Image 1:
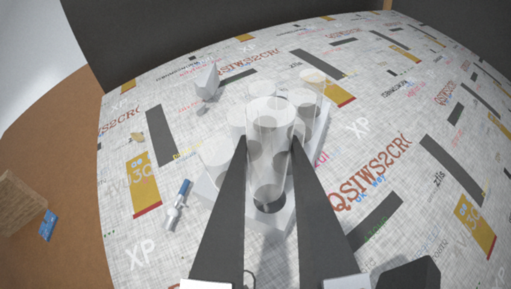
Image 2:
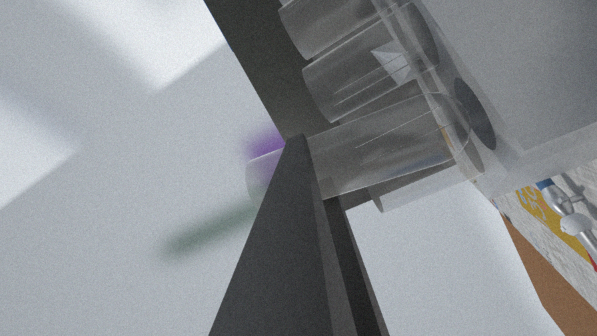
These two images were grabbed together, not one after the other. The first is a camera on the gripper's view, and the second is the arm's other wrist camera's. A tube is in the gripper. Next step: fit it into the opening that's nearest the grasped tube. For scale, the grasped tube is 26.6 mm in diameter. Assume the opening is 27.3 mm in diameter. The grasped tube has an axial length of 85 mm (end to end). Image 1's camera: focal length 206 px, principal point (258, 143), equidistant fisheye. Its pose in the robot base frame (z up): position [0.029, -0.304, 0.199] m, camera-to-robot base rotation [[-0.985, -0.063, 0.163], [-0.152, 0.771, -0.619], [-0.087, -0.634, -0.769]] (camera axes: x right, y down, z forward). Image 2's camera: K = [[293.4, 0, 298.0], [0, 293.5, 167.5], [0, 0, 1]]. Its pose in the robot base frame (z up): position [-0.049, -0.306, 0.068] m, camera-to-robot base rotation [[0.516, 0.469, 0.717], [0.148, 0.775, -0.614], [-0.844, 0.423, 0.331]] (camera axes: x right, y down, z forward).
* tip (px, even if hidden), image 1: (266, 194)
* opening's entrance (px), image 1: (269, 198)
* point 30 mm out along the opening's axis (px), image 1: (268, 180)
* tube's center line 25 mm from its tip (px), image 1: (267, 177)
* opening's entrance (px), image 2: (473, 114)
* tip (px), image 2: (467, 116)
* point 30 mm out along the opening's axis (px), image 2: (389, 153)
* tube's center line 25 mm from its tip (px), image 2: (396, 140)
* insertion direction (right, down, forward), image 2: [0.84, -0.42, -0.33]
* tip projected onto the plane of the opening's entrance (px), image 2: (470, 114)
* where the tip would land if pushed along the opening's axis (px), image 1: (266, 194)
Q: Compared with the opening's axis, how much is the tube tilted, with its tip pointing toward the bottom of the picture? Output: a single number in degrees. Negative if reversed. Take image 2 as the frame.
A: +7
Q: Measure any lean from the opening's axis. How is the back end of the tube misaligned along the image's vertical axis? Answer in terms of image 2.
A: Tilted up
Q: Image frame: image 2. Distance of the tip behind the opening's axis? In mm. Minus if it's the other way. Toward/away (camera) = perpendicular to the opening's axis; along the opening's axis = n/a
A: +4.4
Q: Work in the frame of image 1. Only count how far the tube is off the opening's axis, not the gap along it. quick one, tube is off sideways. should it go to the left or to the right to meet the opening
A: to the right
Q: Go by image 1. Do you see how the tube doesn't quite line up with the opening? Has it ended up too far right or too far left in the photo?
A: It's ended up too far left.
